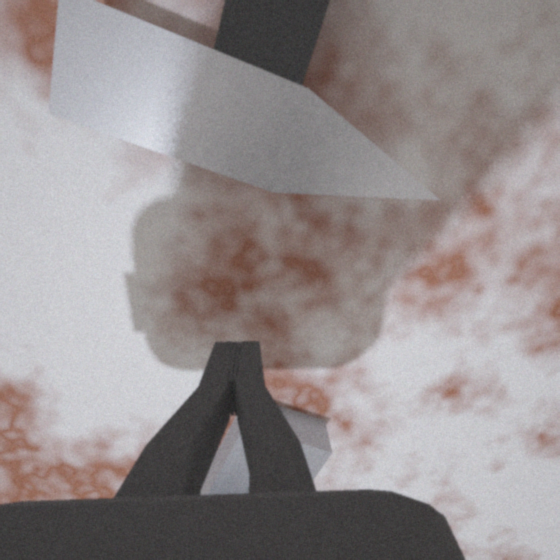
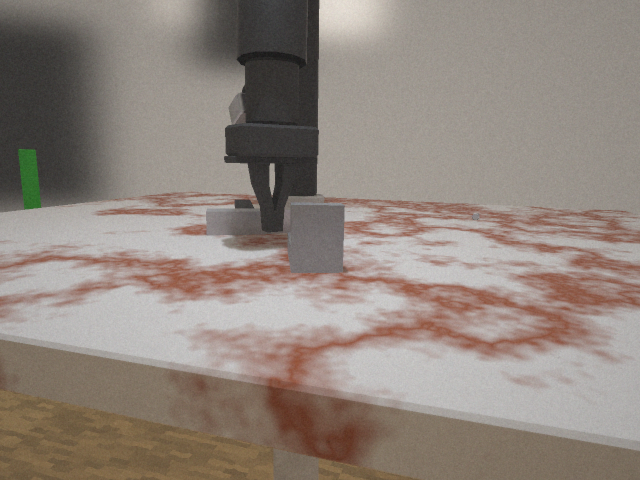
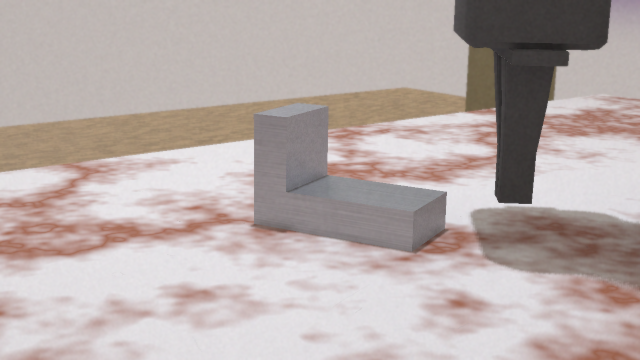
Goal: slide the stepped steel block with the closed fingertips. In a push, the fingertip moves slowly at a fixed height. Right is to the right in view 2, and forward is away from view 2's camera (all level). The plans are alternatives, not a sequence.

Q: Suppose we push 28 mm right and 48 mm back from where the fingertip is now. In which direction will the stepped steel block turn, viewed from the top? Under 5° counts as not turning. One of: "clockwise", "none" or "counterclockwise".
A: none

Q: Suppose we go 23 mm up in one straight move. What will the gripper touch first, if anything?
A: Nothing

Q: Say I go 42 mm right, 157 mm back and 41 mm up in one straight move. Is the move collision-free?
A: No.

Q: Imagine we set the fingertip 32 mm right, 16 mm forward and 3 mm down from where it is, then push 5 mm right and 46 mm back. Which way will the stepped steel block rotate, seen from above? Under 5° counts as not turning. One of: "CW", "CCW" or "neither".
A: neither

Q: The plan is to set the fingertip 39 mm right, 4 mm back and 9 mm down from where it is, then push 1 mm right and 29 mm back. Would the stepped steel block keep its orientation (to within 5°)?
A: Yes

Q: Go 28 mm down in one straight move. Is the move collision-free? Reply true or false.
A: false
